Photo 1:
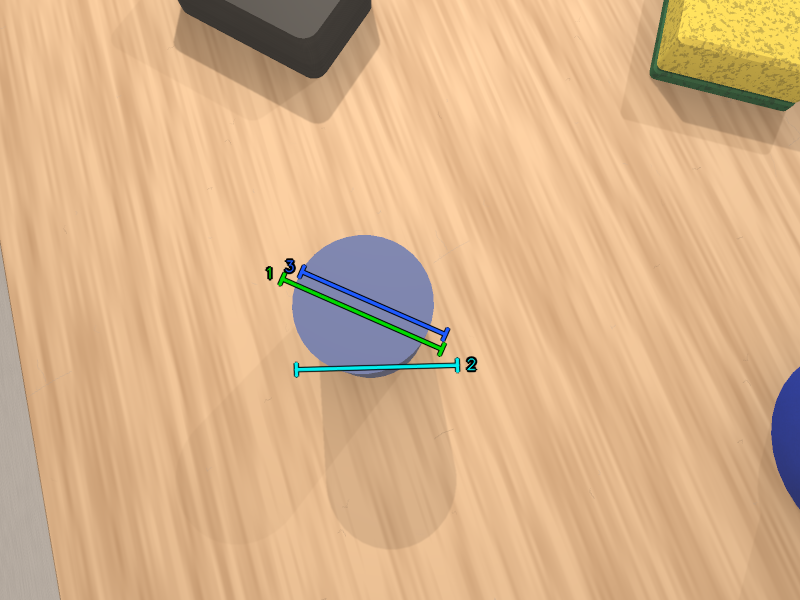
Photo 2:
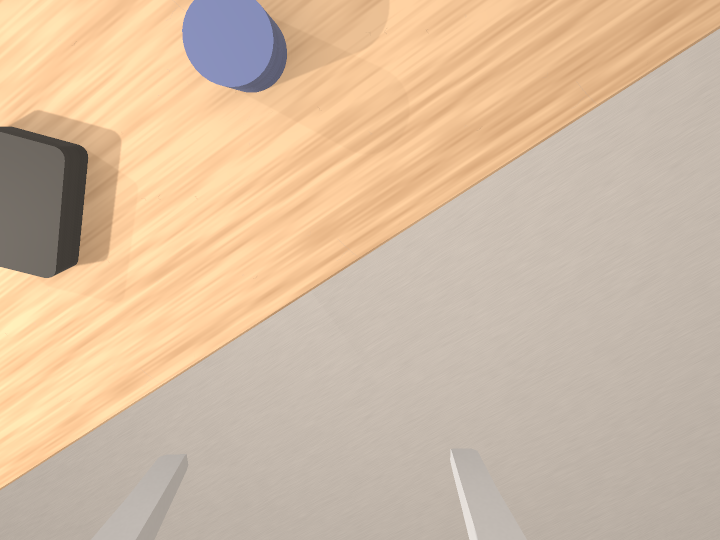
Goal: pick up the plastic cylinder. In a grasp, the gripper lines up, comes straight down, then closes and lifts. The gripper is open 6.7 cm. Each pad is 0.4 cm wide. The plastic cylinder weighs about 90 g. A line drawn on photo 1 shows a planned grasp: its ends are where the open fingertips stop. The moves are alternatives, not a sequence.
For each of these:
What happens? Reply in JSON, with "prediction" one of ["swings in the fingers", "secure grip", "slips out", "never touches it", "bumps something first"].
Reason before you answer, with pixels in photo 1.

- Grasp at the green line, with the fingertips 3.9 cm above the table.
Open fingertips: (282, 278) and (441, 349)
Way in: clear.
The fingers overlap it by 1.2 cm from their tips.
Width at the pads: 4.9 cm
Once gripped, the pads press on it head-on.
Weight: about 90 g
Center of mass: (367, 314), 0.3 cm horizontally from the middle of where it's gripped
The pads can hold that.
Answer: {"prediction": "secure grip"}

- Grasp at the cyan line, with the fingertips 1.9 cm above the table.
Open fingertips: (296, 369) and (457, 365)
Way in: clear.
The fingers overlap it by 3.1 cm from their tips.
They meet a corner or a slope.
That's too steep for friction to hold.
Answer: {"prediction": "slips out"}
